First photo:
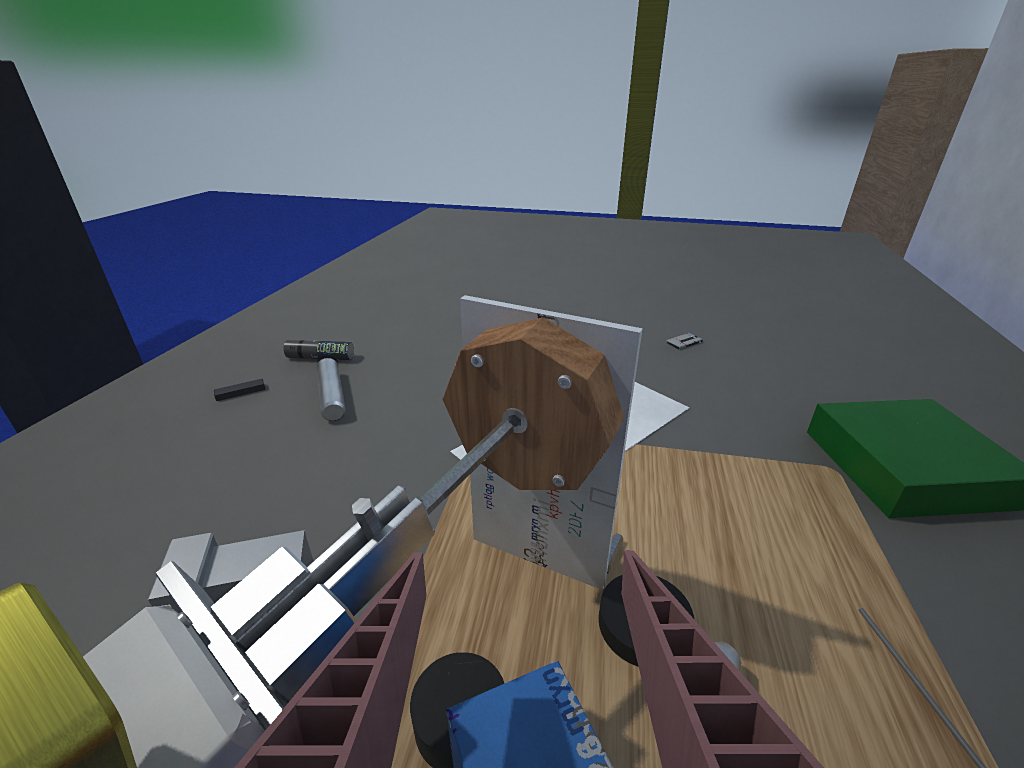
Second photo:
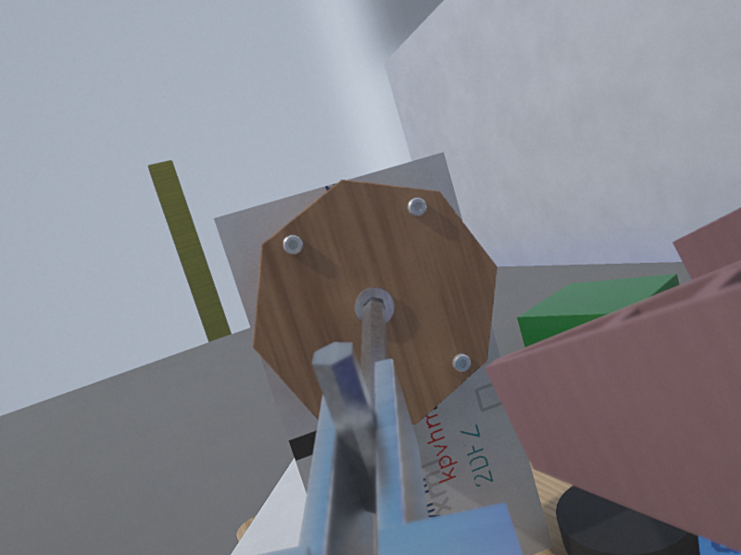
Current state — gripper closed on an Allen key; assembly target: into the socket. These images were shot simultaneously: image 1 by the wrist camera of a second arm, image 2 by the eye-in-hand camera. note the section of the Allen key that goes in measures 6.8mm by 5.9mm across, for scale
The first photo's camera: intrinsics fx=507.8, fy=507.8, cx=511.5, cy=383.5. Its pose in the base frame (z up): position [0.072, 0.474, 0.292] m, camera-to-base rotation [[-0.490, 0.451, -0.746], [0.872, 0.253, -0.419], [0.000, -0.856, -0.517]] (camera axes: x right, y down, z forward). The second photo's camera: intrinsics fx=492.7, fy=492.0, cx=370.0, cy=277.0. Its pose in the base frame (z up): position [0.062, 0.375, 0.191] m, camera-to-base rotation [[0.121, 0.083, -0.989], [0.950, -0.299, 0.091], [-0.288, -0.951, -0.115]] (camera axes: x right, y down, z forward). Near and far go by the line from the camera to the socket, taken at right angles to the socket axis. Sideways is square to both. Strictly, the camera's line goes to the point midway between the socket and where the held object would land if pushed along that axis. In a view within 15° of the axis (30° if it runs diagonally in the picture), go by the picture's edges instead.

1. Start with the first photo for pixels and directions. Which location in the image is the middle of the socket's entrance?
x=514, y=421
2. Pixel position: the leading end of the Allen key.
x=508, y=425
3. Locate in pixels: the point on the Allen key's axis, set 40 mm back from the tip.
x=442, y=488
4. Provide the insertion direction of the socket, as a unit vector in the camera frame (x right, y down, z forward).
[0.44, -0.47, 0.77]
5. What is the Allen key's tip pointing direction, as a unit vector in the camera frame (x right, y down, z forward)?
[0.63, -0.57, 0.53]
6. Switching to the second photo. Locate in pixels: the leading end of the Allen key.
x=373, y=309
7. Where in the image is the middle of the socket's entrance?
x=374, y=307
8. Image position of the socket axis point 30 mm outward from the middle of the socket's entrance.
x=397, y=322
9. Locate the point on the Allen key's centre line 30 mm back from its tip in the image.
x=374, y=360
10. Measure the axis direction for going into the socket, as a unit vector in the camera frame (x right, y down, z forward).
[-0.17, -0.07, 0.98]
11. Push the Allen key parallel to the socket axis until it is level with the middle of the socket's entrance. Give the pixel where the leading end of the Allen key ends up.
x=371, y=308
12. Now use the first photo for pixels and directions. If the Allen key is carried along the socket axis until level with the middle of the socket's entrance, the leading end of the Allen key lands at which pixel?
x=512, y=420
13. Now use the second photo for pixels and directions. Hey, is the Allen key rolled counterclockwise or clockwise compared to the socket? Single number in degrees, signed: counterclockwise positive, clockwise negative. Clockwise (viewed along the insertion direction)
-0.1
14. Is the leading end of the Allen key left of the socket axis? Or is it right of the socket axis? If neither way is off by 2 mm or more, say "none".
none
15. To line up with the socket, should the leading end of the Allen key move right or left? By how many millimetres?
Right, 1.0 mm
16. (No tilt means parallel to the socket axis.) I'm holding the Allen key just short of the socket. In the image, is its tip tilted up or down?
Up
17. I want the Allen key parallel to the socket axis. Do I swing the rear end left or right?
Right
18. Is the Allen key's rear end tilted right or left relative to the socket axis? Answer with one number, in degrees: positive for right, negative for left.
-9.6
